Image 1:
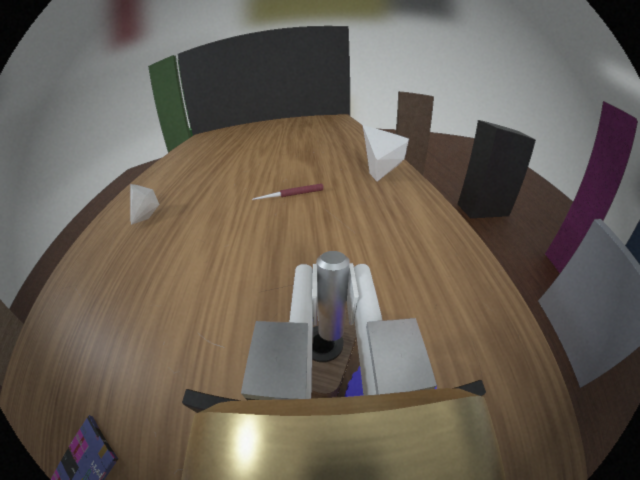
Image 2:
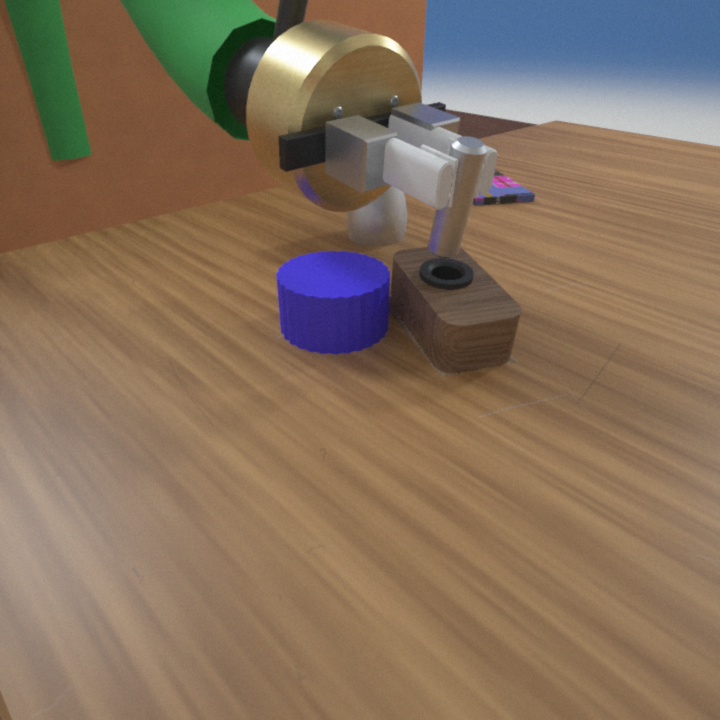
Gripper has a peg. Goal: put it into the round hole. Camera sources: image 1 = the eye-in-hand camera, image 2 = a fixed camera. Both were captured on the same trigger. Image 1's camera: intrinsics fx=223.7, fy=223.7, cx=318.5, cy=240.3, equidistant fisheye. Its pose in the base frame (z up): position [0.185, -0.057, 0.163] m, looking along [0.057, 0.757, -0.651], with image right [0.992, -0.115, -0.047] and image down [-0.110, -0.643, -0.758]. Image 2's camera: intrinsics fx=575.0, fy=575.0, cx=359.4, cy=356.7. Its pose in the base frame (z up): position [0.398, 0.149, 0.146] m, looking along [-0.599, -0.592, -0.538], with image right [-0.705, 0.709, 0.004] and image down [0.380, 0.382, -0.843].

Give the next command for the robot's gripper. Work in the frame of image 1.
Tilt the peg's back end 8° toward the camera, pivoting on its tip. Move the peg 5 mm left. Then push it straight in.
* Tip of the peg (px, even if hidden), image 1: (331, 332)
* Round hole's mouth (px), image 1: (322, 342)
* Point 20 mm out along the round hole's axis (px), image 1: (322, 325)
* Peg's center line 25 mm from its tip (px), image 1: (332, 301)
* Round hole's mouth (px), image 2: (446, 270)
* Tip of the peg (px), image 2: (442, 251)
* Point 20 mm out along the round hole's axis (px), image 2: (452, 231)
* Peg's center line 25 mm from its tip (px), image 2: (455, 202)
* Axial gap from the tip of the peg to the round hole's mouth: 12 mm
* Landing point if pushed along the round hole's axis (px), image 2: (439, 273)
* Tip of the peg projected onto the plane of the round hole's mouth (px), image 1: (330, 342)
